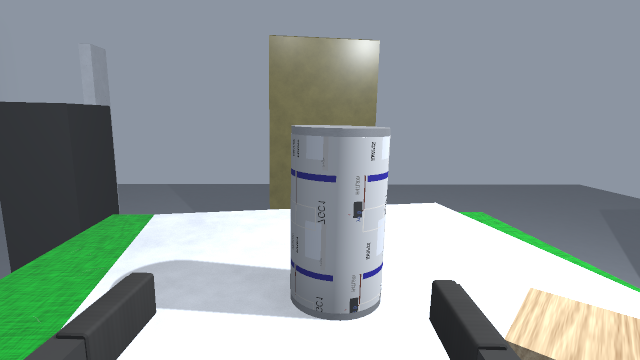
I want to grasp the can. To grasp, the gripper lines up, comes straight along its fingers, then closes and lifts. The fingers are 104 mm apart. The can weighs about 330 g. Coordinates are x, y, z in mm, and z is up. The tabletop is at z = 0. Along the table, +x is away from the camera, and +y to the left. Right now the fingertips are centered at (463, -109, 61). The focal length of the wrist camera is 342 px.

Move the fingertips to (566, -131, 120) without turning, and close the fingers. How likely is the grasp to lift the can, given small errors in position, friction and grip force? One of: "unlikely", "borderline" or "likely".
borderline

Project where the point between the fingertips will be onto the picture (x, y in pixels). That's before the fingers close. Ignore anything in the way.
(341, 129)

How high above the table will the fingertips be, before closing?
120 mm
